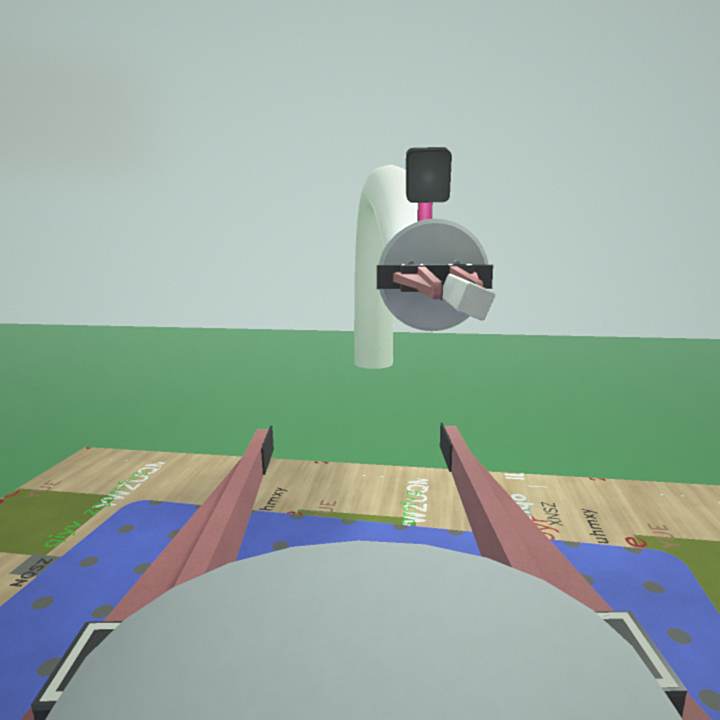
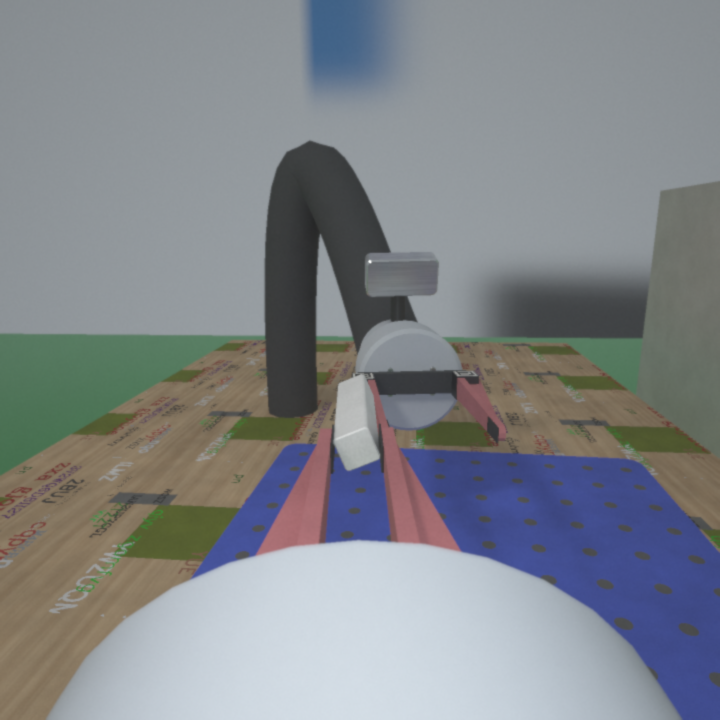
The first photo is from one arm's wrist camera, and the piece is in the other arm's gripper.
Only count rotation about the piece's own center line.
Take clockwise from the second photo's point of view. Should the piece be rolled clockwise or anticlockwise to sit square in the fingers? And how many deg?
22.0 degrees clockwise

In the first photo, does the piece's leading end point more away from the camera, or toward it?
toward

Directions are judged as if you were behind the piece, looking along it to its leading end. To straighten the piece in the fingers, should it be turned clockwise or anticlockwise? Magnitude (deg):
22.0 degrees clockwise

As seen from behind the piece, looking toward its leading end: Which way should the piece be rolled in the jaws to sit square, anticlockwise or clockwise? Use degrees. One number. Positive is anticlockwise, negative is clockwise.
-22.0

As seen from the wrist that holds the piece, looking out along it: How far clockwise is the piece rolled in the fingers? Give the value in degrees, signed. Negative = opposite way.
-22.0
